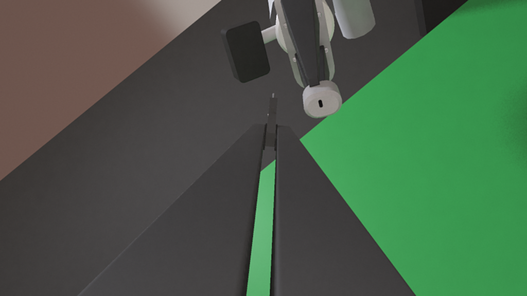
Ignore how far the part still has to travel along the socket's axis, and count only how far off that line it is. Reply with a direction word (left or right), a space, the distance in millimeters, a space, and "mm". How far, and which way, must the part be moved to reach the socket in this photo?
right 26.7 mm
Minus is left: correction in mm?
26.7 mm
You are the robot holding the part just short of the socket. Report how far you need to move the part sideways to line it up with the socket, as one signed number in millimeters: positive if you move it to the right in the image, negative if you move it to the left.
+26.7 mm
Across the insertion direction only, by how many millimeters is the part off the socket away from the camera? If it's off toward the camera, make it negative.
-7.1 mm
